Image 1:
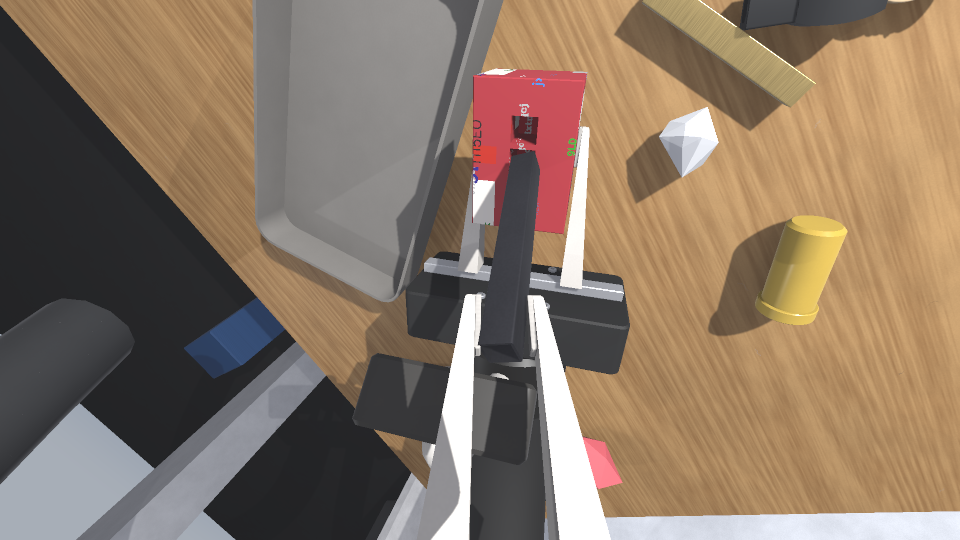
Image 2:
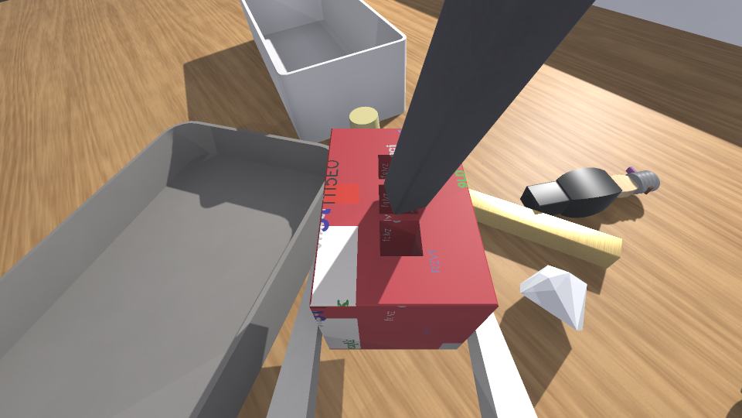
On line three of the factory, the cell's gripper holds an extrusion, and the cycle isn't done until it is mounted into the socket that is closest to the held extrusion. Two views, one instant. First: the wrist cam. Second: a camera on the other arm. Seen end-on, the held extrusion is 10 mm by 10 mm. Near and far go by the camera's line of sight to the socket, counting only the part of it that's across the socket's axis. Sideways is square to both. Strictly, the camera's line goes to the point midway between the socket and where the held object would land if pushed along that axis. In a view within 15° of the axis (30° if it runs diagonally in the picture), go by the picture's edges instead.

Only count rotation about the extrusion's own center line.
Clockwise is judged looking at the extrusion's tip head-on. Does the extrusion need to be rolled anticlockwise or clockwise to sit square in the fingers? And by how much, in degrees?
21 degrees anticlockwise
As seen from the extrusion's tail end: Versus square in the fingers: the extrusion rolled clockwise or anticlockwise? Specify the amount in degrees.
21 degrees anticlockwise
